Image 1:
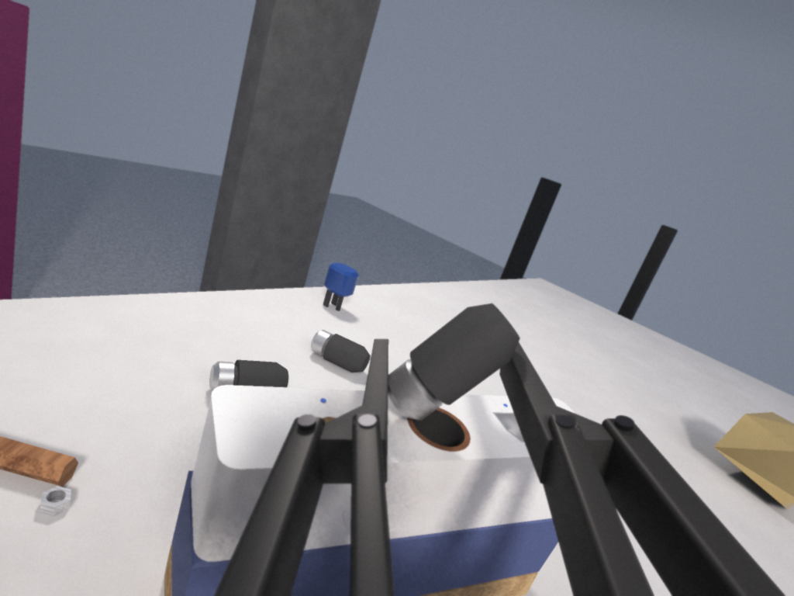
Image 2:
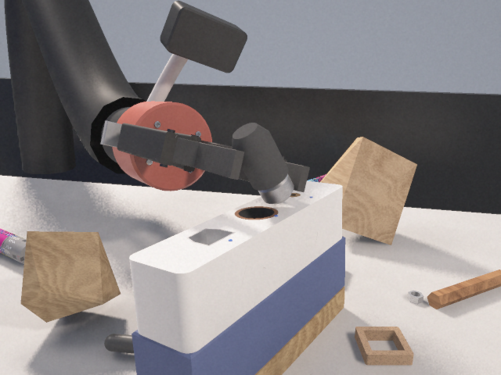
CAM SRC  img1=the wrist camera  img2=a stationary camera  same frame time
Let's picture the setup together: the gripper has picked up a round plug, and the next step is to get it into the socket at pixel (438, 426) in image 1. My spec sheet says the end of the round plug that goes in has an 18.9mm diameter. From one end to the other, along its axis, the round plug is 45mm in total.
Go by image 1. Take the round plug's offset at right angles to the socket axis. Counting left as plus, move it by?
-15.9 mm

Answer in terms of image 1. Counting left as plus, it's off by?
15.9 mm

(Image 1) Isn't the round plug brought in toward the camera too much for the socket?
Yes

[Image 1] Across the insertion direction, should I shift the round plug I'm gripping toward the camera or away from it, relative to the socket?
I should shift it away from the camera.

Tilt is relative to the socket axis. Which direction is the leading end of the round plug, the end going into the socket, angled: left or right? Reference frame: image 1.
left

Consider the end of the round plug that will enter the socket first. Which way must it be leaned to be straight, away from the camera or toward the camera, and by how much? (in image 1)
Away from the camera, 11°

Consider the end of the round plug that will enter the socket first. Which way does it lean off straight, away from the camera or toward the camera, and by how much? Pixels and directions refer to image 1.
Toward the camera, 11°

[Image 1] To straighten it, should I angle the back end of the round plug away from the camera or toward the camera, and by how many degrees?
Toward the camera, 11 degrees
